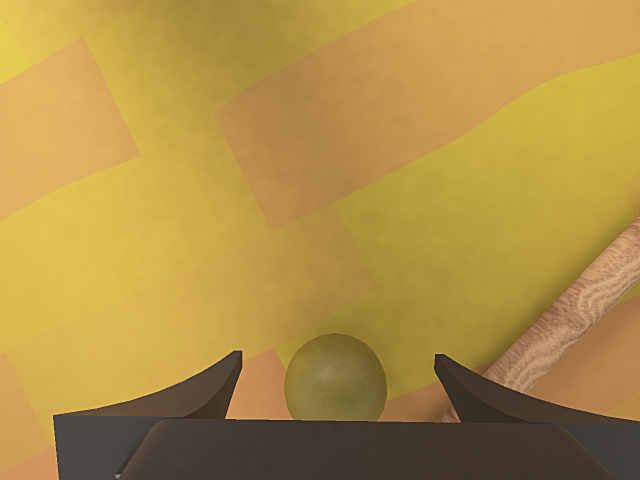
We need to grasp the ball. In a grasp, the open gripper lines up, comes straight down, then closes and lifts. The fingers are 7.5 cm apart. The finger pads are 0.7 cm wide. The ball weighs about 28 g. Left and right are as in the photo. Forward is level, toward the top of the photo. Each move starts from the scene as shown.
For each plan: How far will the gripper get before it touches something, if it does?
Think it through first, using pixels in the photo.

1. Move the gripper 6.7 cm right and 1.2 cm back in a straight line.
Path of the gripper's tip: [338, 359] to [507, 386]
Height above the table: 3.8 cm to 3.8 cm
After 2.8 cm, a finger hits the ball at [313, 376].
Answer: About 2.8 cm

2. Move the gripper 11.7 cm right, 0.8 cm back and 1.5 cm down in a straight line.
Path of the gripper's tip: [338, 359] to [605, 358]
Height above the table: 3.8 cm to 2.2 cm
After 2.7 cm, a finger hits the ball at [310, 367].
Answer: About 2.7 cm
